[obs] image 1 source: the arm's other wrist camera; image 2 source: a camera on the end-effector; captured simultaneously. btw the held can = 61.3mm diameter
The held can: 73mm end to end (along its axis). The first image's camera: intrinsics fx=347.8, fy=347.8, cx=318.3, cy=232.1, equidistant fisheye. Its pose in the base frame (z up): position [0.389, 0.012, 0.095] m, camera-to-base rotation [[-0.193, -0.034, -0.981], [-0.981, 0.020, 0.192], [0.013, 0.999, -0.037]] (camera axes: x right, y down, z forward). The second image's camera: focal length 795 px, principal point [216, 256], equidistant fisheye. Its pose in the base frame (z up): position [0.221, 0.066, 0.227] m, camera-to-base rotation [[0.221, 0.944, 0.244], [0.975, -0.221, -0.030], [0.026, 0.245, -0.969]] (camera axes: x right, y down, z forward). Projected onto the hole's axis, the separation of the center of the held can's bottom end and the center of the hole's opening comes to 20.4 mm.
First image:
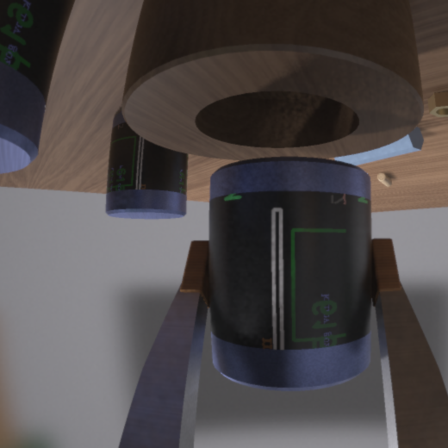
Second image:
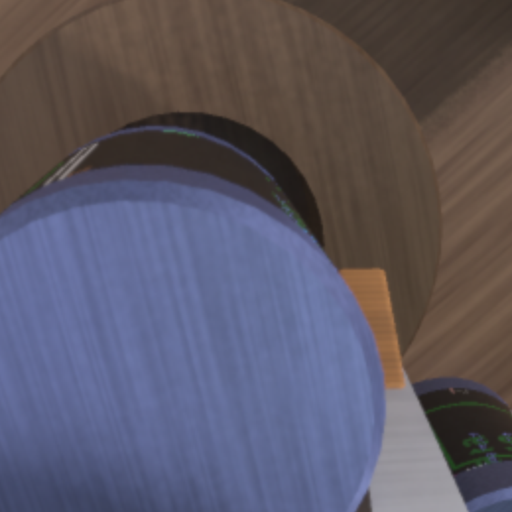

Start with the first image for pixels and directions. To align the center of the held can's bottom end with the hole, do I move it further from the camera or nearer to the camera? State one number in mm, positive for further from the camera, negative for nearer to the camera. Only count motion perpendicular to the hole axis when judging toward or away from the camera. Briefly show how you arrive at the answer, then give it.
The first image: leading end at [290, 175], hole at [277, 125]
The second image: leading end at [158, 273], hole at [185, 252]
Let g be the gap along the axis, d the offset away from the first image's camera, and s the offset to the right in the first image
s ≈ 5.3 mm
In the first image it looks 19.2 mm out along the axis: 0.94 g + 0.34 d - 0.01 s = 19.2
In the second image it looks 4.7 mm out along the axis: 0.24 g - 0.97 d - 0.01 s = 4.7
Solving: g = 20.4 mm, d = 0.2 mm
=> -0.2
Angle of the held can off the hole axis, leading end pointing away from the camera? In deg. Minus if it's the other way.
0
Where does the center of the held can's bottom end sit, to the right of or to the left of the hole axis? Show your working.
Leading end at [290, 175], hole at [277, 125]
Gap along the axis ≈ 20.4 mm
Pushed straight in, it lands at [290, 125]
Its miss has a component of 13.4 px to the right
Scale that way ≈ 2.52 px/mm
Offset = 13.4 / 2.52 = 5.3 mm
=> Right
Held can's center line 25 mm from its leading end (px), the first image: [290, 240]
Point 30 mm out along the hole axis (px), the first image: [276, 200]
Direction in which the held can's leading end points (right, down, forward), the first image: [0.00, -1.00, 0.04]
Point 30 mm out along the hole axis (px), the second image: [183, 288]
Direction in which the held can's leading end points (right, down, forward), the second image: [-0.04, -0.25, 0.97]
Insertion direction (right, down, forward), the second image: [-0.03, -0.24, 0.97]
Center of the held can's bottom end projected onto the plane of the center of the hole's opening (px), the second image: [162, 249]
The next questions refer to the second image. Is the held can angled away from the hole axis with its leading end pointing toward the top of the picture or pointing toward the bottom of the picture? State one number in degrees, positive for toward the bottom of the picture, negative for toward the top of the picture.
0
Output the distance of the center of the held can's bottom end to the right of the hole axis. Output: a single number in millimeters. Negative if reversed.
-5.3
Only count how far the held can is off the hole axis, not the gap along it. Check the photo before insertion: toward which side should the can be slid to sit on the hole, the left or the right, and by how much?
The right, 5.3 mm
